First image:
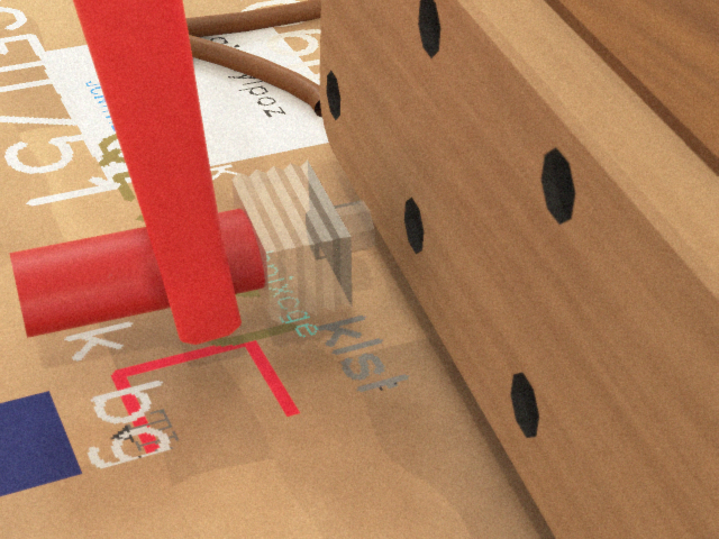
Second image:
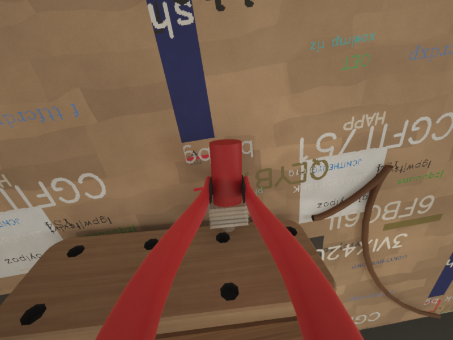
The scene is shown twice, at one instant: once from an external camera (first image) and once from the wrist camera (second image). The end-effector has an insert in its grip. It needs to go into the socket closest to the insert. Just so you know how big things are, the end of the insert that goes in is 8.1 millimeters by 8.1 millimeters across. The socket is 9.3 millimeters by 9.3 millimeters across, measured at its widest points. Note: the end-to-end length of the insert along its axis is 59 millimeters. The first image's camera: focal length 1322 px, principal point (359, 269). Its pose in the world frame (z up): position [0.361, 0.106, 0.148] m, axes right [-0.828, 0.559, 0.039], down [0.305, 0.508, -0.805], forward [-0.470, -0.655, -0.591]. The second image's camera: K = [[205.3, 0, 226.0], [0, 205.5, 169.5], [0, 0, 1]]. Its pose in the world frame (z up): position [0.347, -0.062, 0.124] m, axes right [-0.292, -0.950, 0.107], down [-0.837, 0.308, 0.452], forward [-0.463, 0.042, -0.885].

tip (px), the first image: (367, 224)
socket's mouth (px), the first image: (413, 225)
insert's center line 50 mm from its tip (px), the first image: (75, 283)
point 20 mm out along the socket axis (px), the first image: (300, 243)
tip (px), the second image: (228, 227)
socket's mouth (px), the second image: (222, 237)
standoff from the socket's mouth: 7.0 mm
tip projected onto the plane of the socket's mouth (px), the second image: (228, 235)
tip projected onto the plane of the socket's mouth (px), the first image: (405, 218)

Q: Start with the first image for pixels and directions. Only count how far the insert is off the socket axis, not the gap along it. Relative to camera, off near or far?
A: Far

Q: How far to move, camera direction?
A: 4.0 mm toward the camera.

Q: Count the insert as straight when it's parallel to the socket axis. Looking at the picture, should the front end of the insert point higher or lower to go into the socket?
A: lower
